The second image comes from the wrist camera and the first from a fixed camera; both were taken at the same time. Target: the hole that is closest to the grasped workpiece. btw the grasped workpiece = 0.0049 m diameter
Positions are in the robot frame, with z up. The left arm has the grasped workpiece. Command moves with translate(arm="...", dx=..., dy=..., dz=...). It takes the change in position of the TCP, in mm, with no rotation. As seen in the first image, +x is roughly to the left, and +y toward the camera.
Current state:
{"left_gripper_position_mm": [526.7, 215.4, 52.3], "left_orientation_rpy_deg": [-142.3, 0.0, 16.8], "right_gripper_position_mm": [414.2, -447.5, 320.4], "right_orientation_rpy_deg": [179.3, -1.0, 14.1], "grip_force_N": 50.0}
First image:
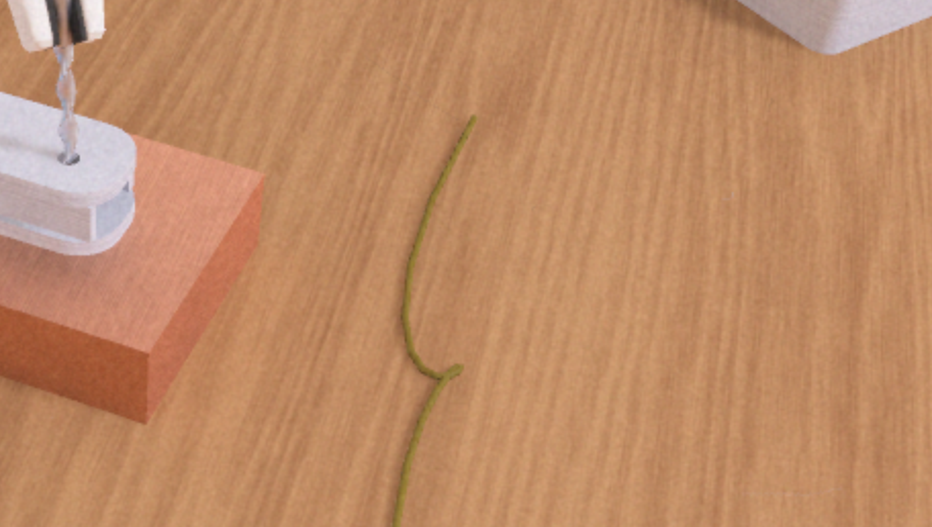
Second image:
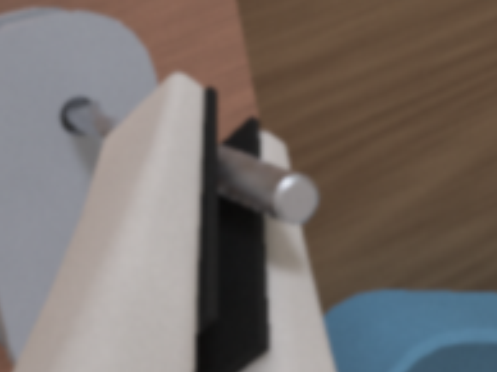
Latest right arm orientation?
[179.3, -1.0, 14.1]
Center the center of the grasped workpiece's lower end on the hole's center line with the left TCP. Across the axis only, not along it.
translate(arm="left", dx=0.3, dy=-0.6, dz=0.0)
